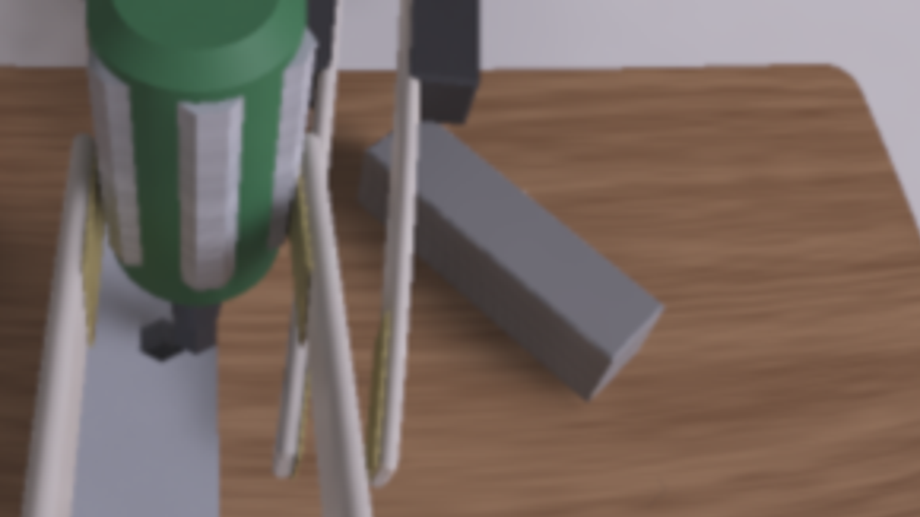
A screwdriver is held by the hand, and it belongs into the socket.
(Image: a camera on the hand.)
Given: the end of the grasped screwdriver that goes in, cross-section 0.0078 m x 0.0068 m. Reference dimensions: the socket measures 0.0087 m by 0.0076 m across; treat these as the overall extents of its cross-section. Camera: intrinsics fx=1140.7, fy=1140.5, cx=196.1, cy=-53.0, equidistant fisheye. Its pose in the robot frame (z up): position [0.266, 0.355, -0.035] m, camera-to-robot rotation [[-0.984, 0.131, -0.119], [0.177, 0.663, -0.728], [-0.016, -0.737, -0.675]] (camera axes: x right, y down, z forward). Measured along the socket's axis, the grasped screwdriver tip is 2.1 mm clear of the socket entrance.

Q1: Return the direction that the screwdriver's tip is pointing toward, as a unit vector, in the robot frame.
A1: [0.01, -0.04, -1.00]
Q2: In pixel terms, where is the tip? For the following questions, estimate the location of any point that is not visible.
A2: (196, 335)
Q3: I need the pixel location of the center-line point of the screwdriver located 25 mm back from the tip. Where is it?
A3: (196, 262)
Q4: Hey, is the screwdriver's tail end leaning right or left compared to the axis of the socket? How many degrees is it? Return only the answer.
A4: 1° right
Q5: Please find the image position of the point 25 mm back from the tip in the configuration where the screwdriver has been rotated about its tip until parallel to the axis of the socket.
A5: (193, 256)
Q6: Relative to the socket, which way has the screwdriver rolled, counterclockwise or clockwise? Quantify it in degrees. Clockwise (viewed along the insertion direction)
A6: 0°
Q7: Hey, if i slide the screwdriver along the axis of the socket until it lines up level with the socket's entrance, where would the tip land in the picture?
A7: (196, 341)
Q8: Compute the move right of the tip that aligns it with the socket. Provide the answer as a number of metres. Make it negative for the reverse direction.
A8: -0.0057
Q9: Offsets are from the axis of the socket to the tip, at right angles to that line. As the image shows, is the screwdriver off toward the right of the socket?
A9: Yes
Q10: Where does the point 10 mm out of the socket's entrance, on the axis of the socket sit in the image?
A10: (159, 311)
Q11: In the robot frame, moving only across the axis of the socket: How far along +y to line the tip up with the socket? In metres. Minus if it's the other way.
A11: -0.0013
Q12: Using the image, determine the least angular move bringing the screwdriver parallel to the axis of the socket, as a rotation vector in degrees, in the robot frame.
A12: [2, 1, 0]
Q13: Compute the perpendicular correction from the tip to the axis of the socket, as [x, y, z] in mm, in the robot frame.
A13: [5.6, -1.3, 0.0]
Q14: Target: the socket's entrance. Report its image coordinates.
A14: (161, 340)
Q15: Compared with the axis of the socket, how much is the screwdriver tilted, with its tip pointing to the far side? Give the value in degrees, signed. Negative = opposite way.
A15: 2
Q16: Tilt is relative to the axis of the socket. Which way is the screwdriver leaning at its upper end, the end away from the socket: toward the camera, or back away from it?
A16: Toward the camera
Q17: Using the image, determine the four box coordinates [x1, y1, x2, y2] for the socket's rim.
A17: [138, 318, 184, 361]
